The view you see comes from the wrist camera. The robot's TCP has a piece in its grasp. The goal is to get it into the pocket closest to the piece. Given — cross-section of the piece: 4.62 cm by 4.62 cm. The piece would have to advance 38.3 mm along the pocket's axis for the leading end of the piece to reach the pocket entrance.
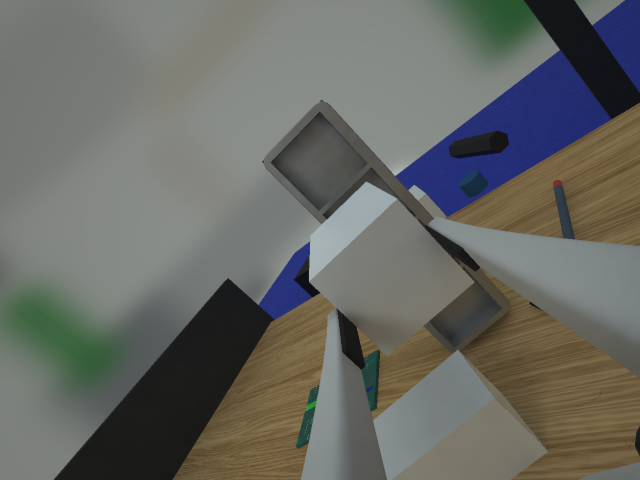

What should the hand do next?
Move the piece 8.8 mm right and 6.2 mm up in the image. Then slide it straight in.

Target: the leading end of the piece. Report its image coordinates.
(364, 235)

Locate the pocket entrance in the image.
(369, 215)

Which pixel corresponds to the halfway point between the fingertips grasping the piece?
(387, 273)

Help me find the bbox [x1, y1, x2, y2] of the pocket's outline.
[322, 167, 416, 260]

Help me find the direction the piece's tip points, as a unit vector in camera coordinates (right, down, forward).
[-0.02, -0.24, 0.97]

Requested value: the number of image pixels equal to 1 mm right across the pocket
1.4

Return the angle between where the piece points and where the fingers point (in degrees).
1°

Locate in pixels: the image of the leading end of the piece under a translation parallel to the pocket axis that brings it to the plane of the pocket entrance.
(356, 223)

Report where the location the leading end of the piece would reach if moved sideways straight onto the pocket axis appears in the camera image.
(378, 225)
